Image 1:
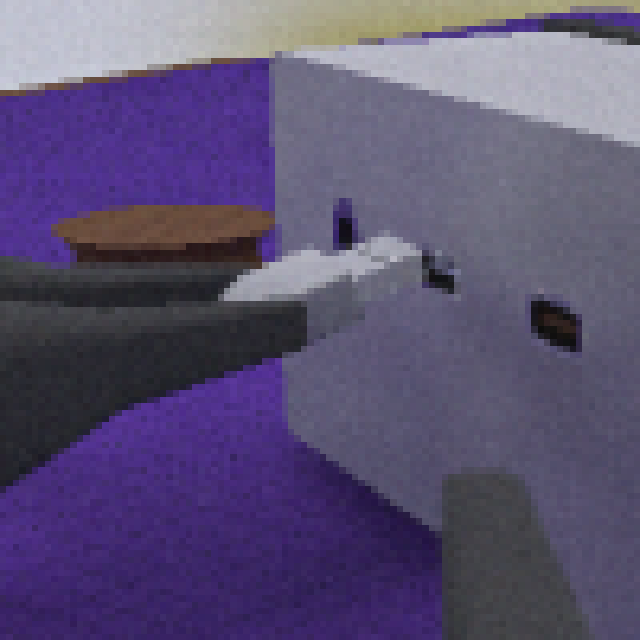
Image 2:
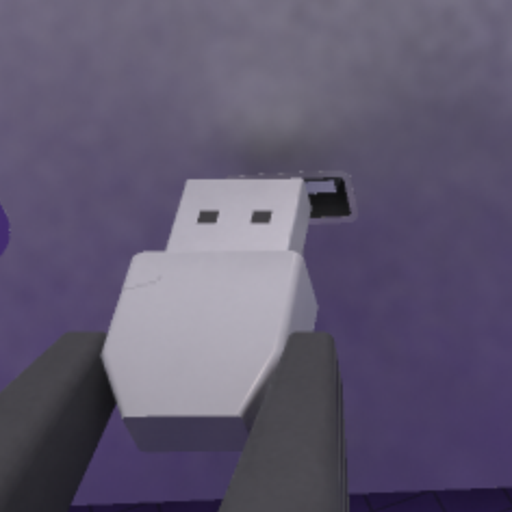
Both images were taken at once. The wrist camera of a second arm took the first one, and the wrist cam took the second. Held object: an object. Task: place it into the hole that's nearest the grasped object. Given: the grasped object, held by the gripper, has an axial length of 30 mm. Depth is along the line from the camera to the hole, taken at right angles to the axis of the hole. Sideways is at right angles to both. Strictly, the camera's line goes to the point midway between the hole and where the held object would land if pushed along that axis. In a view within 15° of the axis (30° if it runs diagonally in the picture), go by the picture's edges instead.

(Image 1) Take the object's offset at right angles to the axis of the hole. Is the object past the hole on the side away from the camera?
Yes
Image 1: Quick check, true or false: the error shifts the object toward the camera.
False
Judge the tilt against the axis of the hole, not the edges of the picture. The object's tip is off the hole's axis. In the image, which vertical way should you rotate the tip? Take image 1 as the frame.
Down
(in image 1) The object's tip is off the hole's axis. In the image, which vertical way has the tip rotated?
Up
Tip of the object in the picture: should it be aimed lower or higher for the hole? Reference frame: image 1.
lower
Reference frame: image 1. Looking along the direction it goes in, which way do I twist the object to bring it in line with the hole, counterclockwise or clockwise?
Twist it 3° counterclockwise.
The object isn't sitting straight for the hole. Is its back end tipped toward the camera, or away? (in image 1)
Away
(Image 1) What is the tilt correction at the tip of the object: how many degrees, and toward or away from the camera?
4° away from the camera
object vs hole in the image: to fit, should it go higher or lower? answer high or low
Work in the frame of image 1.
low
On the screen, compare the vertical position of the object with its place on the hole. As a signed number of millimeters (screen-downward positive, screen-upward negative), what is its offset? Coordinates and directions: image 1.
-3.7 mm
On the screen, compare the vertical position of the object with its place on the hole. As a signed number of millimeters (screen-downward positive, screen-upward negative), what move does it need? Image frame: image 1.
+3.7 mm
